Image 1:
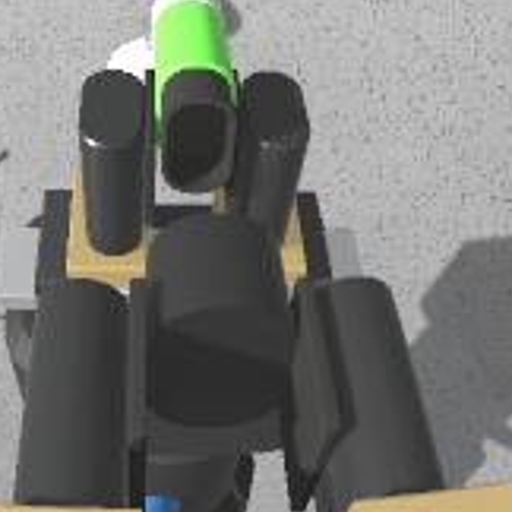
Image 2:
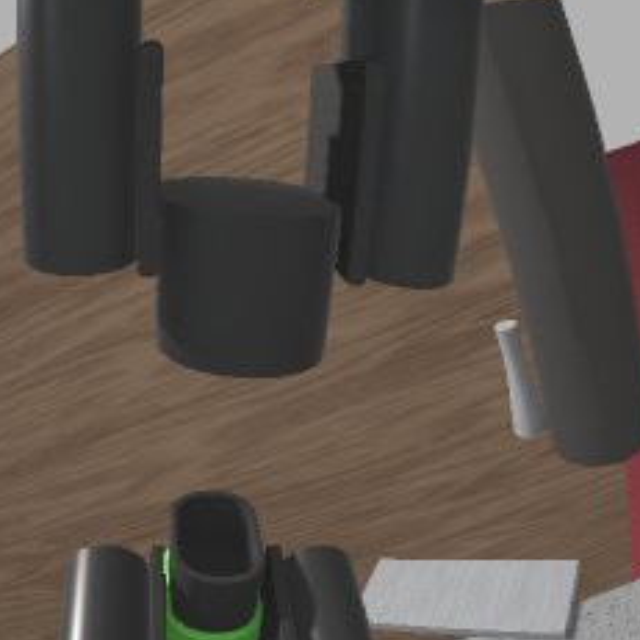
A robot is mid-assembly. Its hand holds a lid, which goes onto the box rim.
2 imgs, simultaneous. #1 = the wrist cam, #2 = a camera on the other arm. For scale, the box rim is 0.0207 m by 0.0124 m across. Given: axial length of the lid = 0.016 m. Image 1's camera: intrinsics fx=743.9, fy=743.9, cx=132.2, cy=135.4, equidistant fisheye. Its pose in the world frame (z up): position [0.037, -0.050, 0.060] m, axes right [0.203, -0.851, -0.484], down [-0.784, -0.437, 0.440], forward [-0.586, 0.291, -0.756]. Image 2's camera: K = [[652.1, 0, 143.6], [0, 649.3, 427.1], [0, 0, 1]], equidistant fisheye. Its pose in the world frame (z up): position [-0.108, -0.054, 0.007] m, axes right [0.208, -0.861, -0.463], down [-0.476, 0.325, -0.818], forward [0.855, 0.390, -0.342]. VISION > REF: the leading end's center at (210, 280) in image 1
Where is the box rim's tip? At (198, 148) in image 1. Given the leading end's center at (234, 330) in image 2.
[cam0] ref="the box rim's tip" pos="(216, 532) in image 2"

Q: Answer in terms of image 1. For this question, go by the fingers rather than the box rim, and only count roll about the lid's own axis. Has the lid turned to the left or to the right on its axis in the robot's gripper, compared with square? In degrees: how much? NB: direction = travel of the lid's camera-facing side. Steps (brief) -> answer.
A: Across its leading end, its midline runs from (145, 280) to (274, 280)
Square in the fingers, that would run from (145, 280) to (274, 280)
So it's rolled about 0°
Final answer: 0°

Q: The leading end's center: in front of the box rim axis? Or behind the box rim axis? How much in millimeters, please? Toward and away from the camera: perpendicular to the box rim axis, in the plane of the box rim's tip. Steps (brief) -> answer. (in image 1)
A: Image 1: leading end at (210, 280), box rim at (198, 148)
Image 2: leading end at (234, 330), box rim at (216, 532)
Let g be the gap along the axis, d the offset away from image 1's camera, and s the offset to the right in image 1
s ≈ -0.1 mm
In image 1 it looks 18.7 mm out along the axis: 0.61 g + 0.79 d = 18.7
In image 2 it looks 23.1 mm out along the axis: 0.79 g - 0.59 d + 0.17 s = 23.1
Solving: g = 29.8 mm, d = 0.7 mm
Final answer: Behind, 0.7 mm

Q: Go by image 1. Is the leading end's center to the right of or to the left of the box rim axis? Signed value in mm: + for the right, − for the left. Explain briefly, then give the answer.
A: Leading end at (210, 280), box rim at (198, 148)
Gap along the axis ≈ 29.8 mm
Pushed straight on, it lands at (198, 150)
Its miss has a component of 0.3 px to the left
Scale that way ≈ 5.86 px/mm
Offset = 0.3 / 5.86 = 0.1 mm
Final answer: -0.1

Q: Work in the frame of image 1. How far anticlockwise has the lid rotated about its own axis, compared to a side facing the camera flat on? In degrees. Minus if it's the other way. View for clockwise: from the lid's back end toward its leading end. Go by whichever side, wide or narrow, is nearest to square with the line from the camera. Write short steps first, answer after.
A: Across its leading end, its midline runs from (145, 280) to (274, 280)
Square to the camera, that would run from (145, 286) to (275, 274)
So it's rolled about 8° clockwise
Final answer: -8

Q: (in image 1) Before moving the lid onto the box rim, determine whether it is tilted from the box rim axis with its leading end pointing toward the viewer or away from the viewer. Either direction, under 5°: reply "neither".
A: neither

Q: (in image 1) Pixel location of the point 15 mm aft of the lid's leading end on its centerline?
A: (218, 367)

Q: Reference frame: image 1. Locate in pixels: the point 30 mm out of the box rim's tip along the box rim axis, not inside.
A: (210, 279)

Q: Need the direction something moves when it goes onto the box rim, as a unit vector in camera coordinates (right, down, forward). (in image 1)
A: [0.01, -0.60, 0.80]

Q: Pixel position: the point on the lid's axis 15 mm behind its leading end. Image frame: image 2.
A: (243, 202)

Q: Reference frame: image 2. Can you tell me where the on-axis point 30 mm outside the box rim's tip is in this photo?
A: (234, 328)

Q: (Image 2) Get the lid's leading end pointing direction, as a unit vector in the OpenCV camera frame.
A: [-0.02, 0.87, 0.49]

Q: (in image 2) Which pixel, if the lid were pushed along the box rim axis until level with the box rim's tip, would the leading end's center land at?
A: (216, 534)

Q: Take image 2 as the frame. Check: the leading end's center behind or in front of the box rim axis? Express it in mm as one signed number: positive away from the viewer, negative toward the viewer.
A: -0.5

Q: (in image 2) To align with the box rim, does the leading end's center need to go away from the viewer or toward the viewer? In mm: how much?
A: Away, 0.5 mm
